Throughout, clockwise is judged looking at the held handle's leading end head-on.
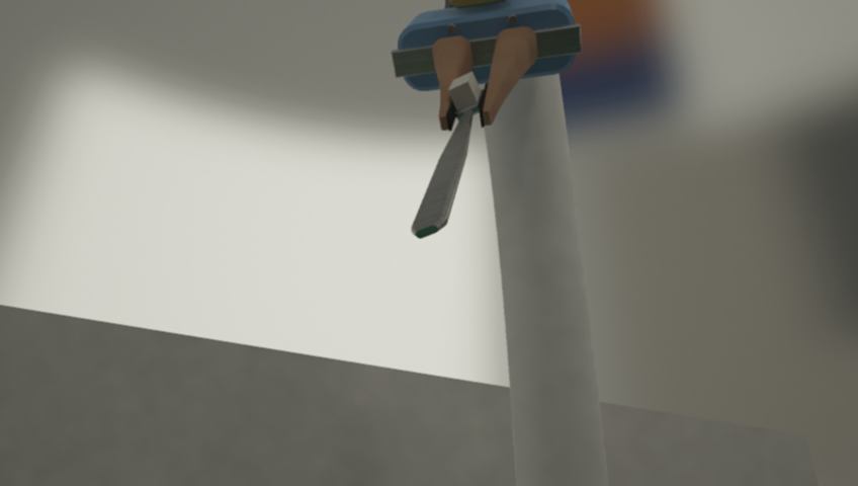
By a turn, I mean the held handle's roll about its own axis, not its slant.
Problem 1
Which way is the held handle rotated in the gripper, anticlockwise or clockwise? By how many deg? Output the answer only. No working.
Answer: 17.2 degrees anticlockwise
